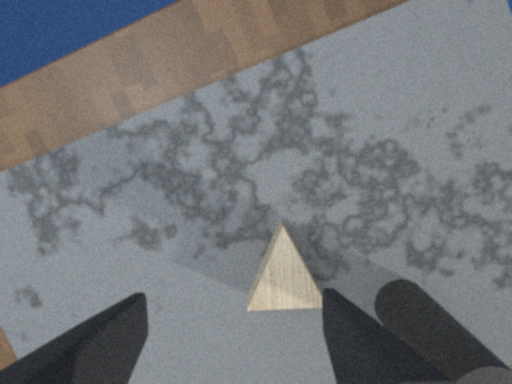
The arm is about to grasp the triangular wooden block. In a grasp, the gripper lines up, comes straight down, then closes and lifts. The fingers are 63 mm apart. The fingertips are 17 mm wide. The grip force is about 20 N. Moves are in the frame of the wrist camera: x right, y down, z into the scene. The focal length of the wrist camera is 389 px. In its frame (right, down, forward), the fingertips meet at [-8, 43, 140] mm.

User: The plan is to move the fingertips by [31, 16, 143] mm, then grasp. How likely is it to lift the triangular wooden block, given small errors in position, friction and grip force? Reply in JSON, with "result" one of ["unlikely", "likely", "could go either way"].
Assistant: {"result": "could go either way"}

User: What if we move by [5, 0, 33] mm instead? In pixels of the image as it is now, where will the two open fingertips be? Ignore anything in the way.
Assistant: [178, 290] and [319, 287]

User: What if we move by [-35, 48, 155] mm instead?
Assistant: [159, 313] and [241, 311]

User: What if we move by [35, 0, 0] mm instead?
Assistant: [244, 314] and [419, 310]

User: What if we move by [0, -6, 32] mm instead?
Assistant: [167, 278] and [309, 274]
